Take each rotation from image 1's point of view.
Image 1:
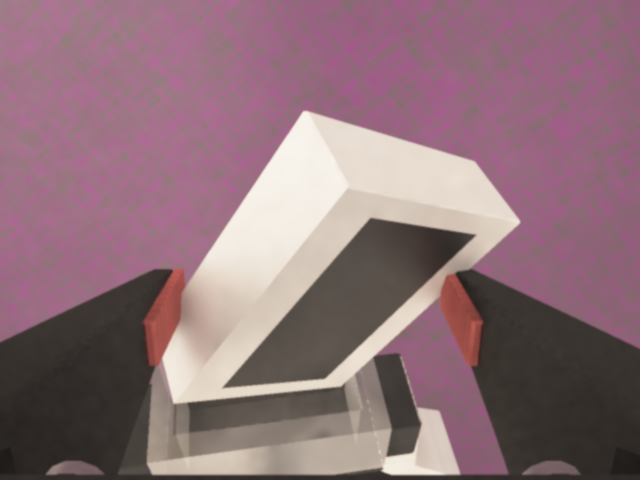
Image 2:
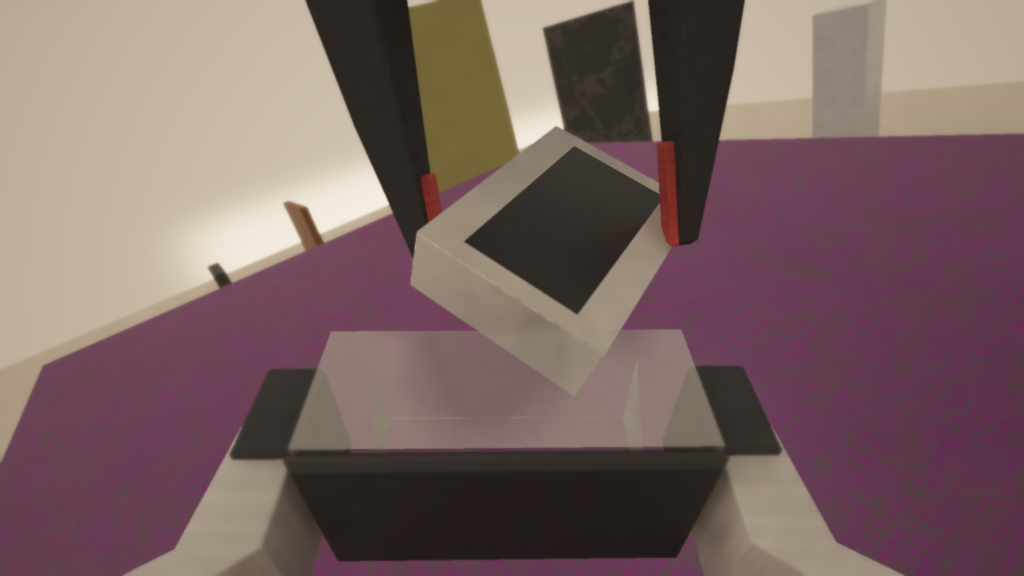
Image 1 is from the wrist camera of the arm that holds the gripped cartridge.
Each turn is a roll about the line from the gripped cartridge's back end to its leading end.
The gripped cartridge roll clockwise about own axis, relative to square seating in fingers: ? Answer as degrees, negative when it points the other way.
-25
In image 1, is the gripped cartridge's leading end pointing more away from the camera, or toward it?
away
